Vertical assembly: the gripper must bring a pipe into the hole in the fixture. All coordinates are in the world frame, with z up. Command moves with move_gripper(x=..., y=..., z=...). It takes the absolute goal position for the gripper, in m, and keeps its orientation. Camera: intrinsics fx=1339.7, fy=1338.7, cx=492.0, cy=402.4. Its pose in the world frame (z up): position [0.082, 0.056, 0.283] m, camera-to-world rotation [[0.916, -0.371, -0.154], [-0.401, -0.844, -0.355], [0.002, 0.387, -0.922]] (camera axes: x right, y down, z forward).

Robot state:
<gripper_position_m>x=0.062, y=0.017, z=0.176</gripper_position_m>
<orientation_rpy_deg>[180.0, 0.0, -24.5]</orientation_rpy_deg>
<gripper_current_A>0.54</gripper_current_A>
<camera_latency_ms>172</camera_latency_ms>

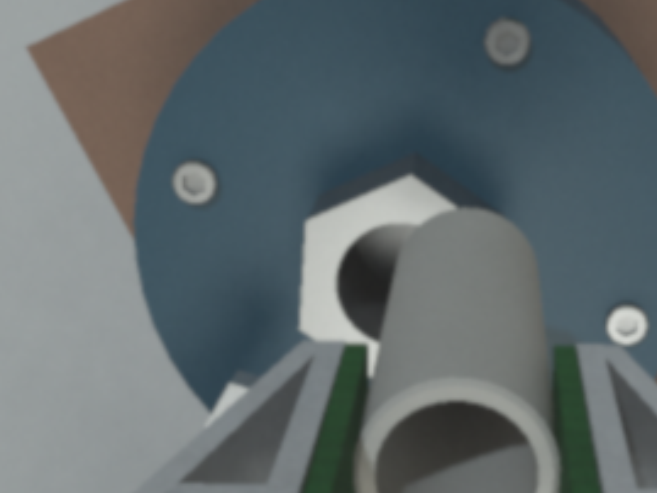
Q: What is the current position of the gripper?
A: x=0.062, y=0.017, z=0.176
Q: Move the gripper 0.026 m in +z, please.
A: move_gripper(x=0.062, y=0.017, z=0.202)
